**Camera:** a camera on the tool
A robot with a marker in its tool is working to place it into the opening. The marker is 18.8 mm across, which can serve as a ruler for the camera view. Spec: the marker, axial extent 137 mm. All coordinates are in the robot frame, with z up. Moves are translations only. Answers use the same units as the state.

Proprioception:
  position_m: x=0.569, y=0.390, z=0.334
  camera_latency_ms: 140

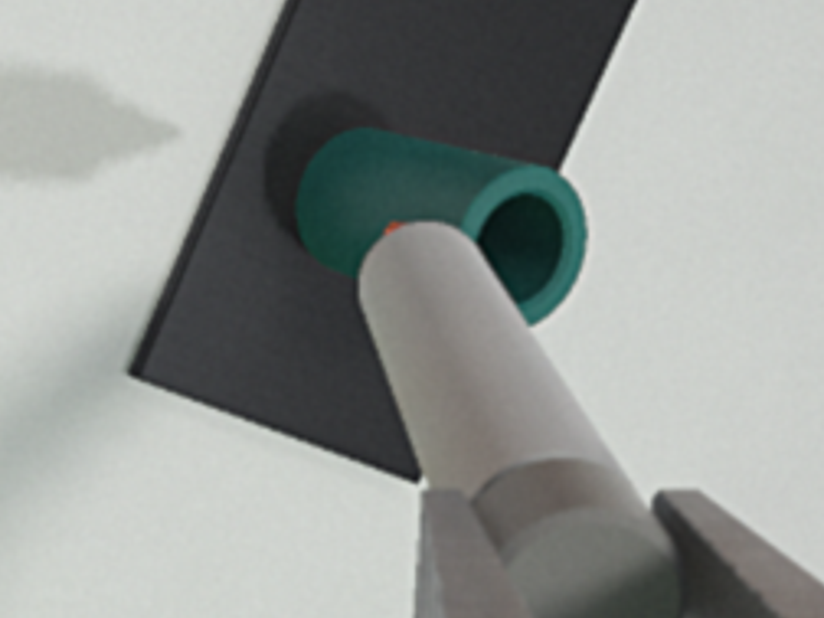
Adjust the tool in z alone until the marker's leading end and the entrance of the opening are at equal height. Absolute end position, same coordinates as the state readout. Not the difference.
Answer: x=0.569, y=0.390, z=0.332
